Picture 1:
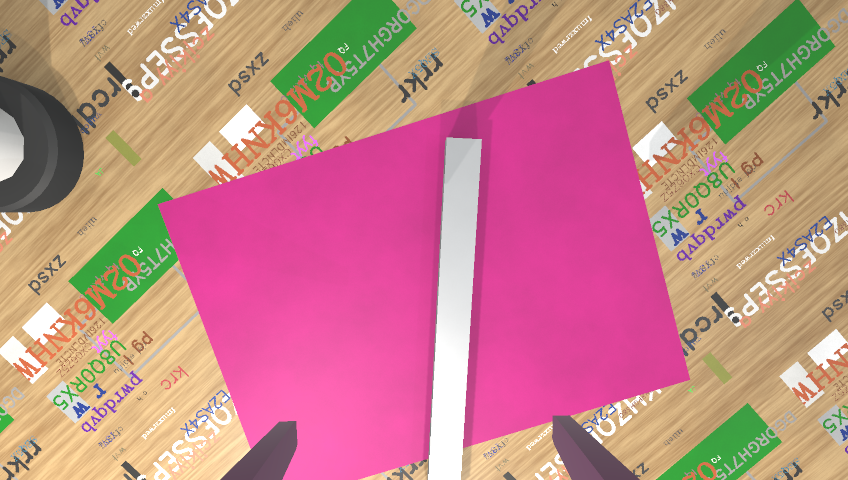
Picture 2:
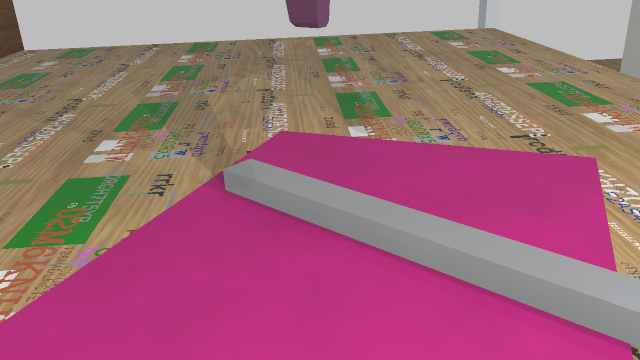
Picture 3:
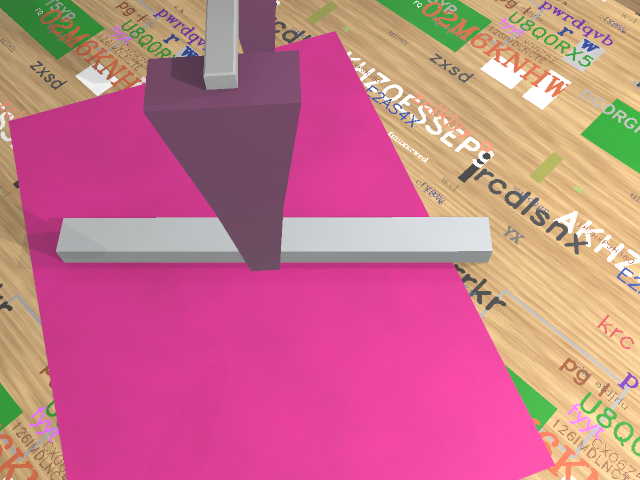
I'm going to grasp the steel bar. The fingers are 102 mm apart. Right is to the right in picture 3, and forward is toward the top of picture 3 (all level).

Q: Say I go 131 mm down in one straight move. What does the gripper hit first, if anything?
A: The table
